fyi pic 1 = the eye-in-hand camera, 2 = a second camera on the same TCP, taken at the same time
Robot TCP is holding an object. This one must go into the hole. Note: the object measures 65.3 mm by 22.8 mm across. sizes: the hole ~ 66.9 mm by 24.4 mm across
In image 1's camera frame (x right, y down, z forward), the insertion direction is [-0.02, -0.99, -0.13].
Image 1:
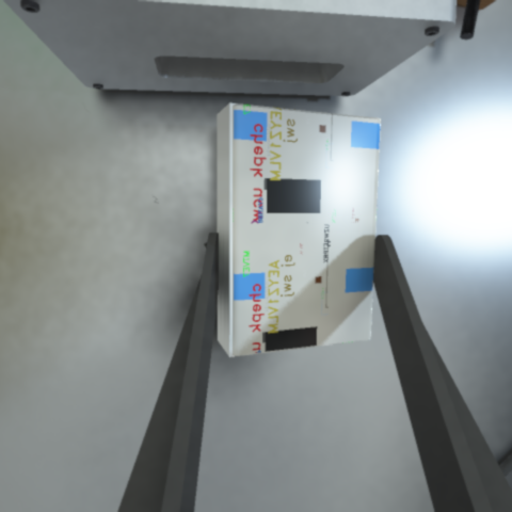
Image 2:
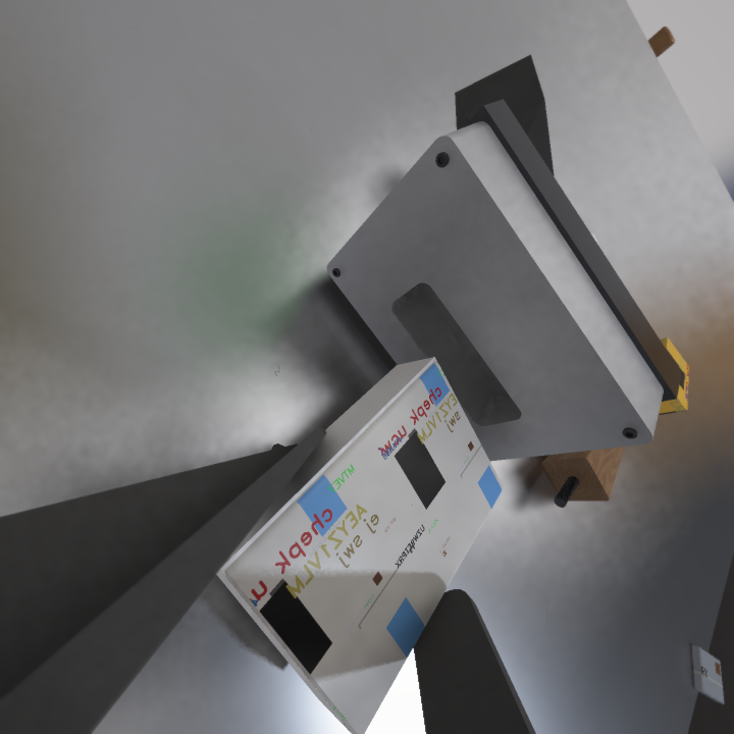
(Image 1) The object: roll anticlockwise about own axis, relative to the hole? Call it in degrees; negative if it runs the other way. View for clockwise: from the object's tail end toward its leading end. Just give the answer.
-10
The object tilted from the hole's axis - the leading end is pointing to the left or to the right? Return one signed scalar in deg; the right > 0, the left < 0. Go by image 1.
2
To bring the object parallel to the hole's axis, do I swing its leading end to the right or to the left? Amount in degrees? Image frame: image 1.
2 deg left
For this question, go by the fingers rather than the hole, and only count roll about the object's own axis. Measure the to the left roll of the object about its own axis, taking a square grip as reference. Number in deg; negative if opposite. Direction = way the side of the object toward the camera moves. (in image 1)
-19
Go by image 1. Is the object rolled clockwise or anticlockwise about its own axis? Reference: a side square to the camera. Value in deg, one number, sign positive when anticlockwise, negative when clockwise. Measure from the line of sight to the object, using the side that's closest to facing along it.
-24
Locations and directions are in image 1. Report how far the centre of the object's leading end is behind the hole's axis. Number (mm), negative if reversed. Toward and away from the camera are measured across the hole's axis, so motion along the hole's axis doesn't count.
15
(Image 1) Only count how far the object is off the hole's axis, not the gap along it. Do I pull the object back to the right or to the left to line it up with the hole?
left
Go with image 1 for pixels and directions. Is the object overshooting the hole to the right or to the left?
right
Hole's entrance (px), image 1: (249, 71)
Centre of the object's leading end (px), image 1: (300, 116)
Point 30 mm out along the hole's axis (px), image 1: (251, 154)
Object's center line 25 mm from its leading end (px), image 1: (299, 178)
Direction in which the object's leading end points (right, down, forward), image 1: [0.01, -0.99, -0.13]
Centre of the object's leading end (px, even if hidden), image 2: (450, 427)
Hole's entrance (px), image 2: (454, 359)
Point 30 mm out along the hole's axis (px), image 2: (415, 404)
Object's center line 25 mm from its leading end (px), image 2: (418, 468)
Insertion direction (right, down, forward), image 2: [0.60, -0.55, 0.59]
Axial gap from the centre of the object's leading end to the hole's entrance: 14 mm
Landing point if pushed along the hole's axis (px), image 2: (465, 407)
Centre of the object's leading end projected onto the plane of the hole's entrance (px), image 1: (300, 82)
